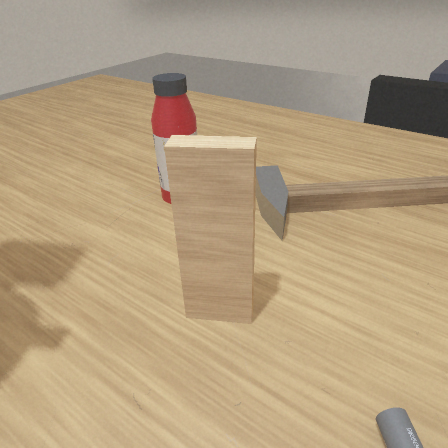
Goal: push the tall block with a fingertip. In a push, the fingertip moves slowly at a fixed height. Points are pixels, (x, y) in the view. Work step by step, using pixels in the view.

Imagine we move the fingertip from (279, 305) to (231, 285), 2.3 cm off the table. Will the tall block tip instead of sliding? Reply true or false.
Center of mass: (216, 240)
The push is 2.3 cm up, and the edge of the base is 2.3 cm past the center of mass.
Tipping takes table friction over about 1.0, and most tables have less.
Answer: false
